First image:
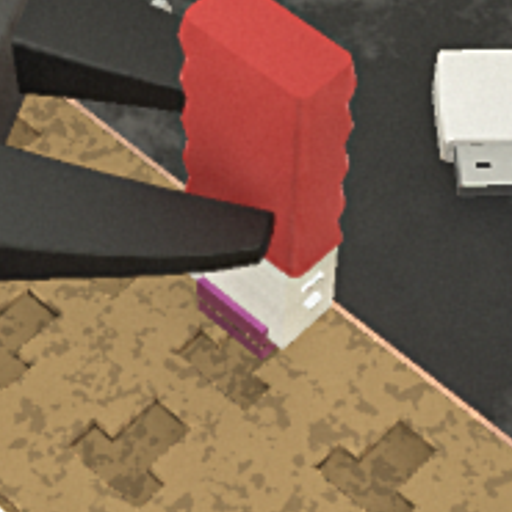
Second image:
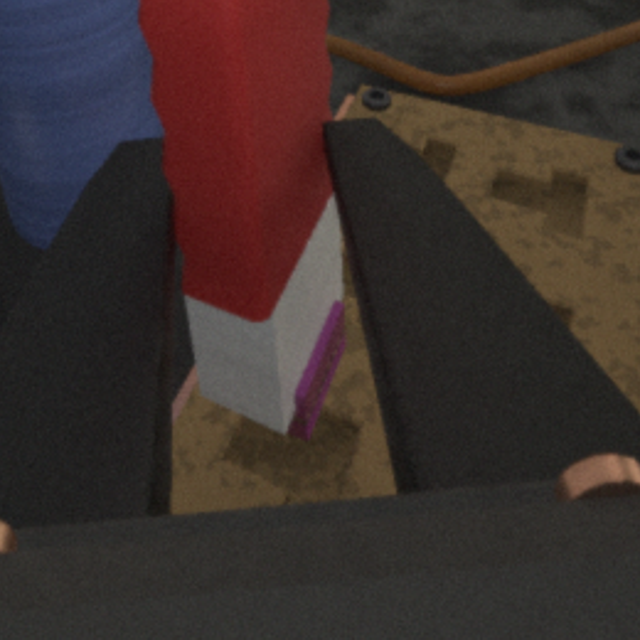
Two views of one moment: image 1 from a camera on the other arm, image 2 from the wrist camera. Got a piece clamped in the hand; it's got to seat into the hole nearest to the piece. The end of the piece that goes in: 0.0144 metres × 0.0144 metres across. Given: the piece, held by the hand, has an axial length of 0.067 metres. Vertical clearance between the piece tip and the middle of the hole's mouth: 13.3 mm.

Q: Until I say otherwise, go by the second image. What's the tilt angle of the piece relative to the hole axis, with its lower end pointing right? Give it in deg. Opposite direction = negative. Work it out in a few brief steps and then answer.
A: Lower end at x=279, y=373
50 mm back along its center line: x=249, y=74
If it were straight, that would be at x=251, y=74
The difference has a component of 2.8 px left
At about 8.86 px/mm, that's 2.8 / 8.86 = 0.3 mm
Its rear end leans asin(0.3 / 50) = 0° that way
Final answer: 0
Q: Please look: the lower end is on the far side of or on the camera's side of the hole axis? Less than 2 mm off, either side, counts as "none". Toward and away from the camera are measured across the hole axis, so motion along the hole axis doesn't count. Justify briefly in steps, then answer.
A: The second image: lower end at x=279, y=373, hole at x=286, y=453
The first image: lower end at x=259, y=310, hole at x=243, y=348
Let g be the gap along the axis, d the offset away from the second image's camera, and s the offset to the right in the second image
s ≈ 0.0 mm
In the second image it looks 9.0 mm out along the axis: 0.51 g + 0.86 d = 9.0
In the first image it looks 6.4 mm out along the axis: 0.52 g - 0.2 d - 0.83 s = 6.4
Solving: g = 13.3 mm, d = 2.6 mm
Final answer: Far side
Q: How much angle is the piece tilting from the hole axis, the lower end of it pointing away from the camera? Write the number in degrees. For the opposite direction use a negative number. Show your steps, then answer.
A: Lower end at x=279, y=373
50 mm back along its center line: x=249, y=74
If it were straight, that would be at x=251, y=74
The difference has a component of 0.4 px towards the camera
At about 5.33 px/mm, that's 0.4 / 5.33 = 0.1 mm
Its rear end leans asin(0.1 / 50) = 0° that way
Final answer: 0
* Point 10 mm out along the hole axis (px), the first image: x=244, y=317
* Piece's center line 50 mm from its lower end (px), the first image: x=265, y=117
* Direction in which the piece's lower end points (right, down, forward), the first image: [-0.02, 0.61, 0.79]
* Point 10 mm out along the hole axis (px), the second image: x=282, y=407
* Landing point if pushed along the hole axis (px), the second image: x=284, y=435
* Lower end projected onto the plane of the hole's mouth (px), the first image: x=258, y=352
